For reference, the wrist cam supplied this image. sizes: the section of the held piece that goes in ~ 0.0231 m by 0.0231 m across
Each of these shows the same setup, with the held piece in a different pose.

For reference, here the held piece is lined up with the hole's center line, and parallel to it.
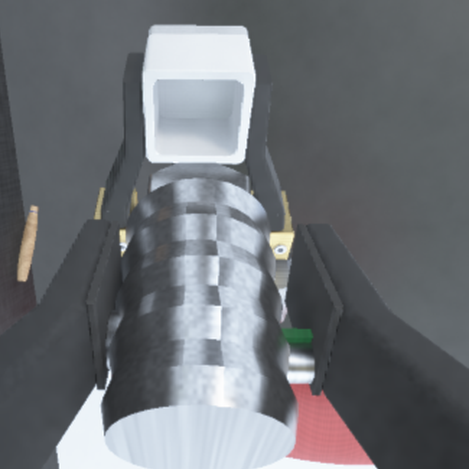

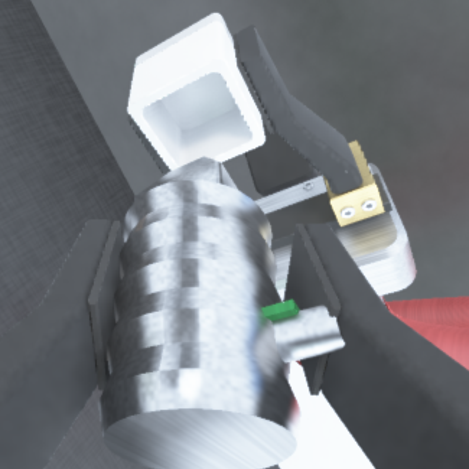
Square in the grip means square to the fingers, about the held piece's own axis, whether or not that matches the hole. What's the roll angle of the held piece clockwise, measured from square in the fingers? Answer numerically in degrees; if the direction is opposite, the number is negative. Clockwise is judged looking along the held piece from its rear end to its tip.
-30
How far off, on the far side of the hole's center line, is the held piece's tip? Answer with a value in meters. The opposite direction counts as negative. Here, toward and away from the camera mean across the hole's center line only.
-0.0012
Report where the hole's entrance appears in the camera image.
[198, 126]

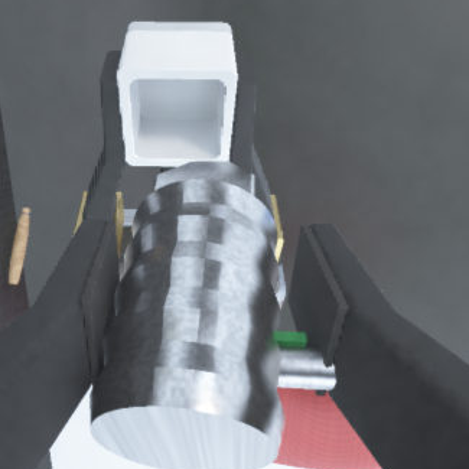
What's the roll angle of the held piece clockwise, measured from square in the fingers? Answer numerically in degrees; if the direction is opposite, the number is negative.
-6
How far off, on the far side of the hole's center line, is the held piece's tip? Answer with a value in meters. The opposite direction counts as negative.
0.0032
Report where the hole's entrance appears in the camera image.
[176, 122]

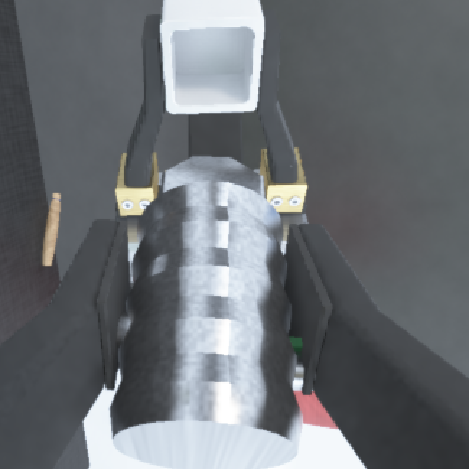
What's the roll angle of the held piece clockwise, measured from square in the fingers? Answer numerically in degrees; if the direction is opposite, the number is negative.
0
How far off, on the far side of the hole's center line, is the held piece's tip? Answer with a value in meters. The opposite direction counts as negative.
0.0024
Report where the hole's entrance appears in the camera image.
[211, 69]

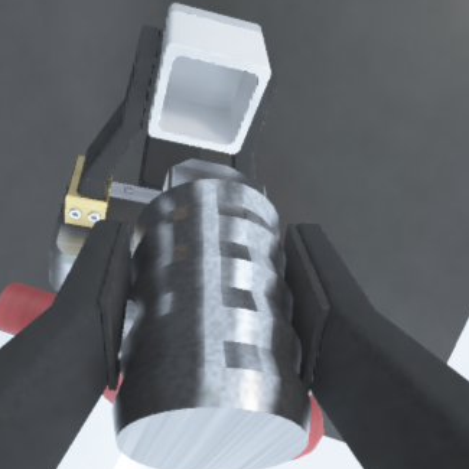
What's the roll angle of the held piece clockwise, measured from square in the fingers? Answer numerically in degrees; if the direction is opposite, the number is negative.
13
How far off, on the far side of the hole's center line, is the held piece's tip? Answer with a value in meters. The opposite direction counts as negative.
0.0008
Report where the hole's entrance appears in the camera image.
[205, 104]

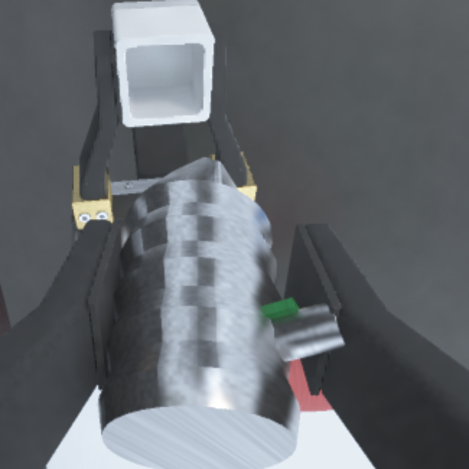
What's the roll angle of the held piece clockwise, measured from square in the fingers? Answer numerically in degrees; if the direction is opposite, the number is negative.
-31
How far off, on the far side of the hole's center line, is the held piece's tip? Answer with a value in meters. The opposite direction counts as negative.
-0.0007
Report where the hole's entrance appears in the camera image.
[165, 83]

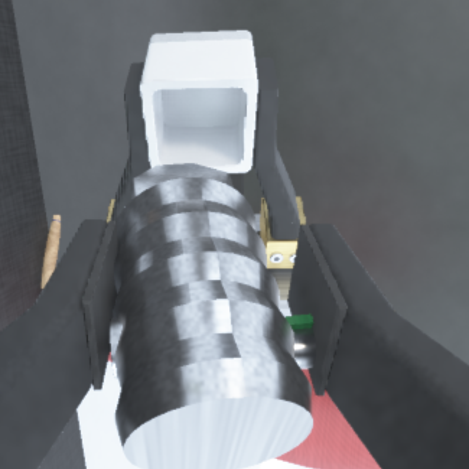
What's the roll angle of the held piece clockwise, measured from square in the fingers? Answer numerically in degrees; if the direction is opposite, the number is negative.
0
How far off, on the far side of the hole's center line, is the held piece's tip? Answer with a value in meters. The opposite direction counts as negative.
0.0014
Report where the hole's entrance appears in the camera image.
[199, 130]

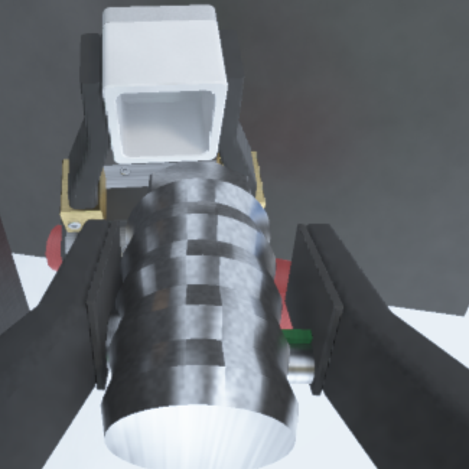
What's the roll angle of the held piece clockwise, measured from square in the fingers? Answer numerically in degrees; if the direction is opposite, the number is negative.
1
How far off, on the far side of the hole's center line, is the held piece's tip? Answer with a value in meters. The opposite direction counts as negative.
-0.0005
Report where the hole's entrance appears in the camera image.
[165, 127]
